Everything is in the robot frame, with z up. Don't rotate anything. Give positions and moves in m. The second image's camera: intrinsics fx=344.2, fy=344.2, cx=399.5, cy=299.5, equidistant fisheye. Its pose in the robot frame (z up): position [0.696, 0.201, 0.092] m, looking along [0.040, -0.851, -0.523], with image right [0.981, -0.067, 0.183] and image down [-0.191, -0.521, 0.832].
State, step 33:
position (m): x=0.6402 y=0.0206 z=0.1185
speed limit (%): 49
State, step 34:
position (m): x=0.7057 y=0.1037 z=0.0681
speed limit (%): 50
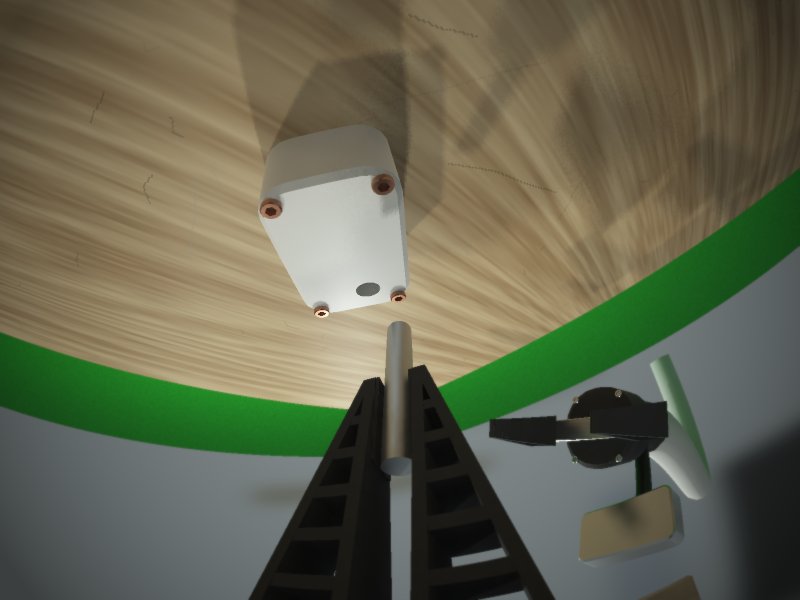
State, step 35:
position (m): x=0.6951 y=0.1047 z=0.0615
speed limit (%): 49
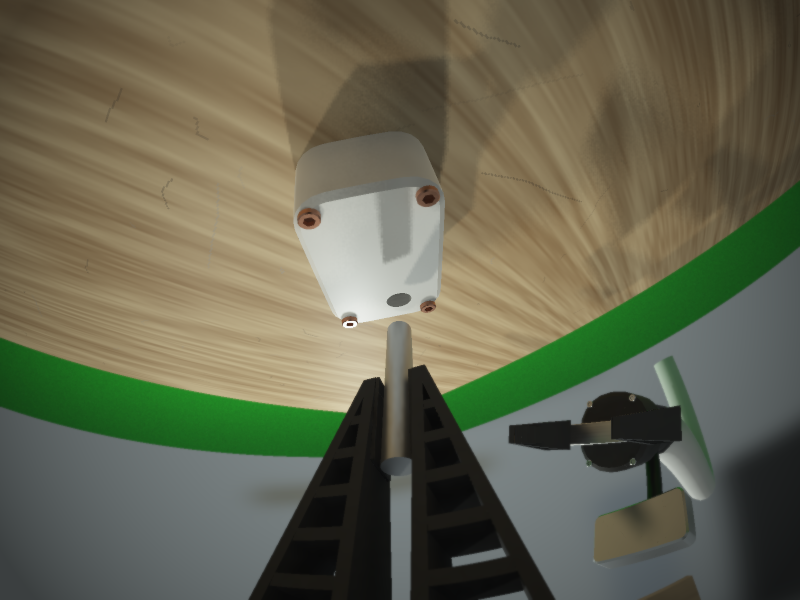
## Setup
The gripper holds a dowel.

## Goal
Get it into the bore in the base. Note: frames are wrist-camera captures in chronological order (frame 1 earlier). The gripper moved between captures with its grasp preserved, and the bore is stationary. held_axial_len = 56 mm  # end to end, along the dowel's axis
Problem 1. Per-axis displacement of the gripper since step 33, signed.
x=0.0549 y=0.0841 z=-0.0570
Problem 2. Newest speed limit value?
49%
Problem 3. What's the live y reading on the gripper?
0.1047 m
